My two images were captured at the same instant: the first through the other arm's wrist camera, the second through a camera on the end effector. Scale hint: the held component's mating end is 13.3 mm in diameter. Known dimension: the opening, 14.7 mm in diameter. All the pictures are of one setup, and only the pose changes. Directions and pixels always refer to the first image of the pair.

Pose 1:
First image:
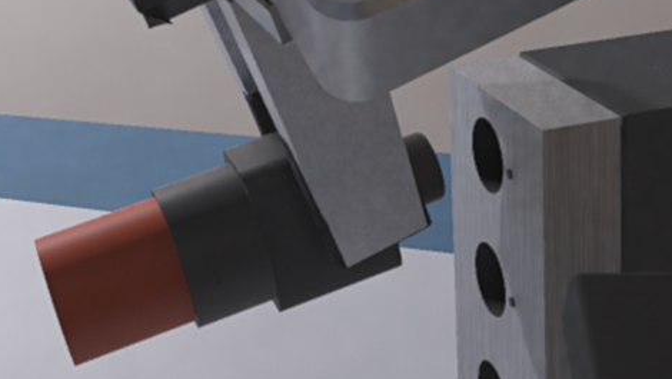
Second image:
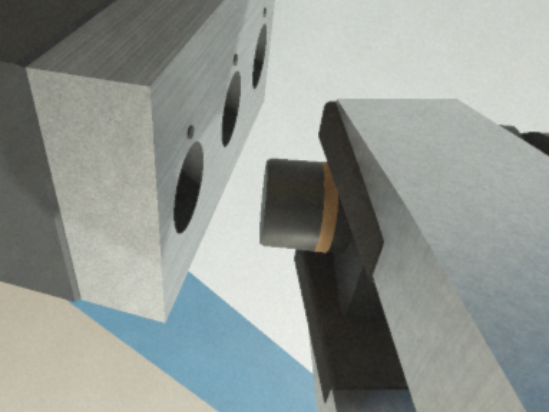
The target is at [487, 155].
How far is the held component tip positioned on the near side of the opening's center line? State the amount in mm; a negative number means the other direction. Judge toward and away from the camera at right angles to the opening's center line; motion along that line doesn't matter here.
0

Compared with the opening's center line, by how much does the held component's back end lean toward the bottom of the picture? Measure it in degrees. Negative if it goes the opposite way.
10

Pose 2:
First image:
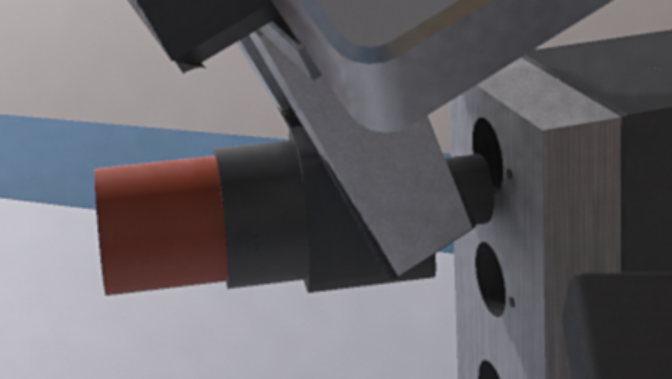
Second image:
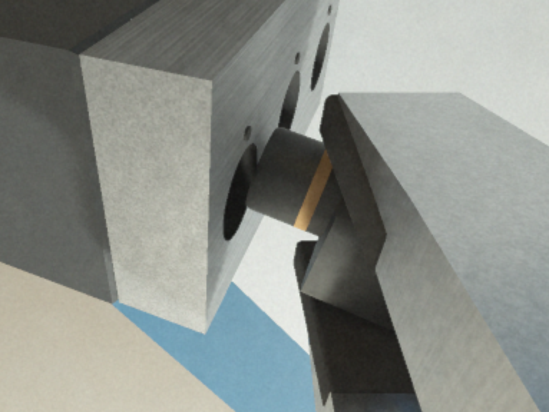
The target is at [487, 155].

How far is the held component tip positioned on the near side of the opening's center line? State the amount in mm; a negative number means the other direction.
-2

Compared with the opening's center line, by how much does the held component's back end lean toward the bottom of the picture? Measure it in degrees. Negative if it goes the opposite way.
-3

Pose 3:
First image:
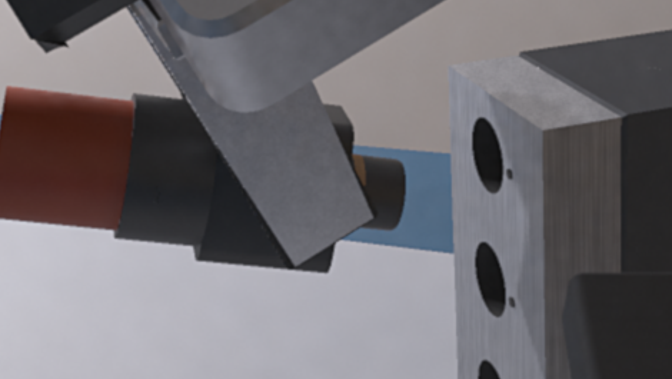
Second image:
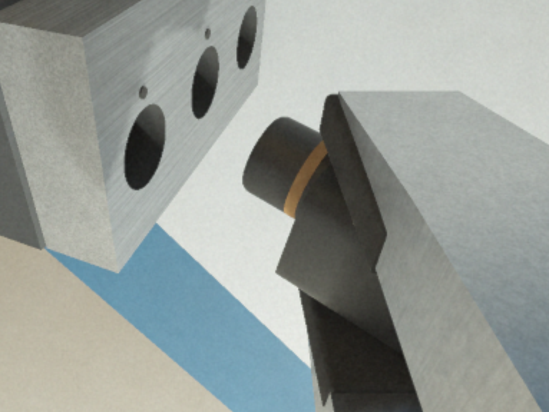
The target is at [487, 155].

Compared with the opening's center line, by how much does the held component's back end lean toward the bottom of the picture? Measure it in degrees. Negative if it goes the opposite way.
-15

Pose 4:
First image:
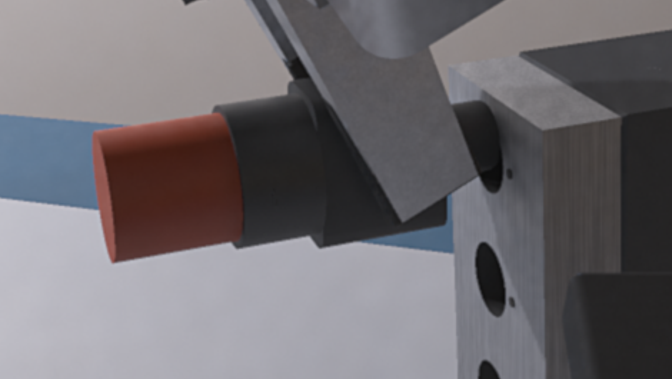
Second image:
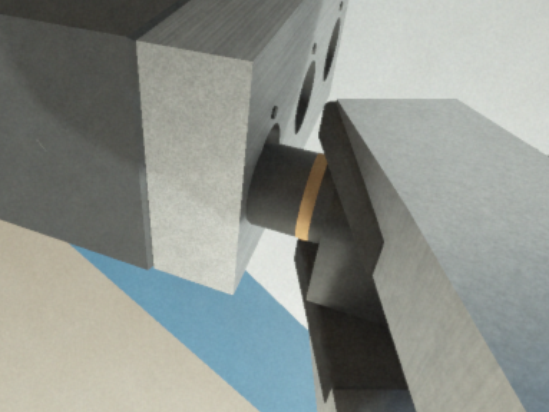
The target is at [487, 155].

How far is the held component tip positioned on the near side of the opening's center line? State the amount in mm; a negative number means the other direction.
2

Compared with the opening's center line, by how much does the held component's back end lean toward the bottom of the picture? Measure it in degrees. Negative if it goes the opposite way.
0

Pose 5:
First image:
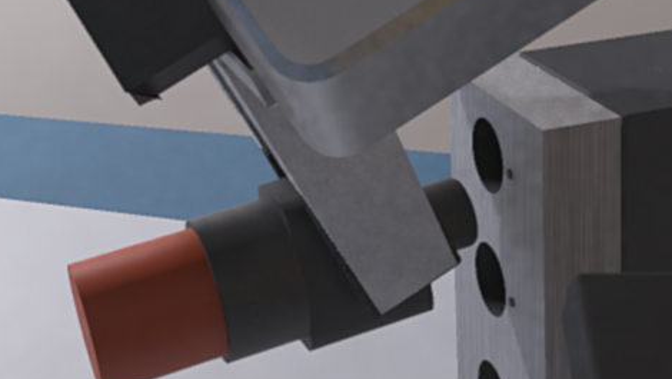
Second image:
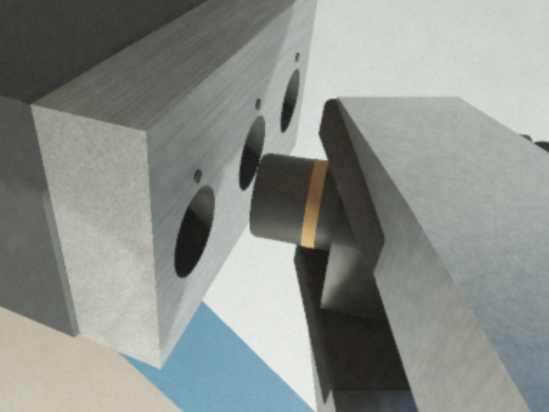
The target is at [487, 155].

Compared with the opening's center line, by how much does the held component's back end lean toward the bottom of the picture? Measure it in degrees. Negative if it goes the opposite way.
7

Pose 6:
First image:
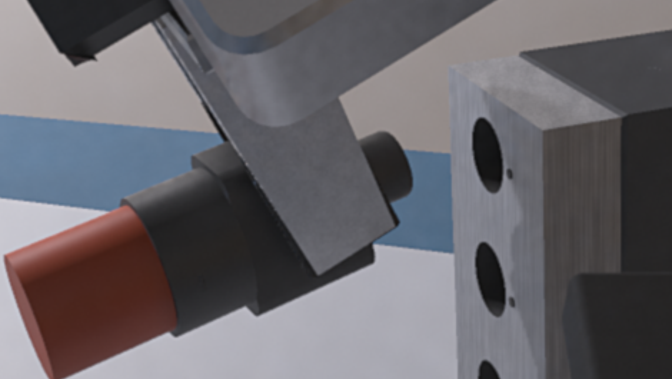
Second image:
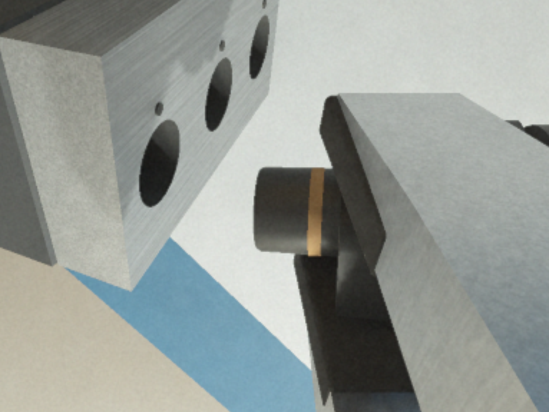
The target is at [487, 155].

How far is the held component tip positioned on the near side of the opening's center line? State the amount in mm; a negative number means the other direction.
-3

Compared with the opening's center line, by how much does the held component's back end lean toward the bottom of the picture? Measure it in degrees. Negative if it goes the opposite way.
12
